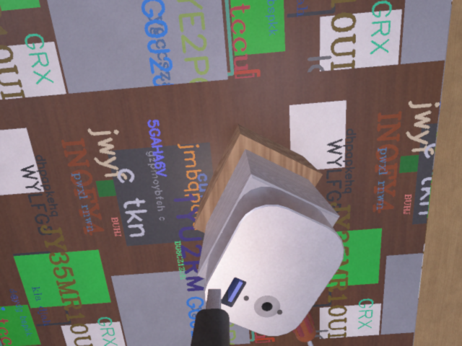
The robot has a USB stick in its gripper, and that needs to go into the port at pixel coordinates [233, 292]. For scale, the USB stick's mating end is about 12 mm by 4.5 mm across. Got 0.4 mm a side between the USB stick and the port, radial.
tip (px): (214, 303)
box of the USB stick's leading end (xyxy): [208, 288, 221, 319]
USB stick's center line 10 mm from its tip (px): (213, 323)
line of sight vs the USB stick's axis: 34.6°
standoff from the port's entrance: 6.5 mm
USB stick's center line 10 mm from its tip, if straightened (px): (213, 326)
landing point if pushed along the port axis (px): (215, 291)
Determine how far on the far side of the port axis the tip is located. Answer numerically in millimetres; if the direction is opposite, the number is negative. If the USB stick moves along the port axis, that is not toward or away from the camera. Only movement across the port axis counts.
-0.3
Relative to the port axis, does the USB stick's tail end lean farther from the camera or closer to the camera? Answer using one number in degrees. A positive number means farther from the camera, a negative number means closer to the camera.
-5.9
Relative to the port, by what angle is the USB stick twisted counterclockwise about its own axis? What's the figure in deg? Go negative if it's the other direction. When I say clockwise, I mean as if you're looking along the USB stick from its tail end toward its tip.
+26.7
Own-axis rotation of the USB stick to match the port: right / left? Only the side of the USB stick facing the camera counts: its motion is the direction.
right
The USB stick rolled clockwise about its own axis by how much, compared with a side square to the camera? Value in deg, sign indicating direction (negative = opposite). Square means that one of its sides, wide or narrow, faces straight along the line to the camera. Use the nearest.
-5.6
